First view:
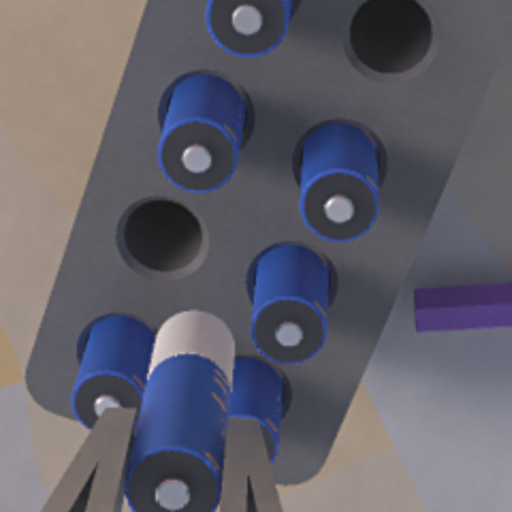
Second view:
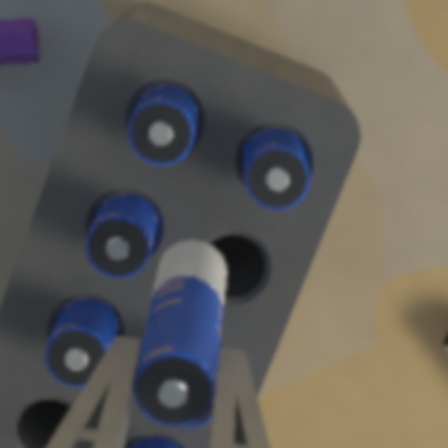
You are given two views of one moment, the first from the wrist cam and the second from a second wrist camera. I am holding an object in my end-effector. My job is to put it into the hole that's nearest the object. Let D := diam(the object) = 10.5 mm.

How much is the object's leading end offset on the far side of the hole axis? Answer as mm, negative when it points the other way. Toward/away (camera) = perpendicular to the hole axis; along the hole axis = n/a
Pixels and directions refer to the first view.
+4
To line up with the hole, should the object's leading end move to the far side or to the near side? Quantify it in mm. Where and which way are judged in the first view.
4 mm to the near side
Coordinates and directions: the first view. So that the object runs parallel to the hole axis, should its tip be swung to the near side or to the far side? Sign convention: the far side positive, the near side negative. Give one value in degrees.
-6.5
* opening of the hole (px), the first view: x=162, y=238
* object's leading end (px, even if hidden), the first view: x=195, y=346
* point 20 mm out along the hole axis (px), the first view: x=148, y=298
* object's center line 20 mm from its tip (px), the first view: x=186, y=405
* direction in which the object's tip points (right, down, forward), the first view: [-0.04, -0.36, 0.93]
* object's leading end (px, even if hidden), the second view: x=192, y=271
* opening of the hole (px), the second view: x=232, y=267
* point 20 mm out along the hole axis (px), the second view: x=233, y=297
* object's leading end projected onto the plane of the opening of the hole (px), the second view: x=195, y=238
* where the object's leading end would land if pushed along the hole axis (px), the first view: x=208, y=271
